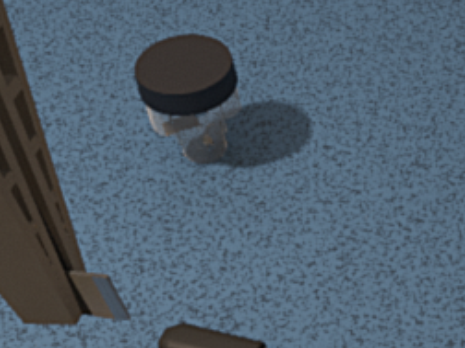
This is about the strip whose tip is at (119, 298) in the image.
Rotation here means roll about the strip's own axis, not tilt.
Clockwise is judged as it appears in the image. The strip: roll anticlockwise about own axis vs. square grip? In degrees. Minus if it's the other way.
5
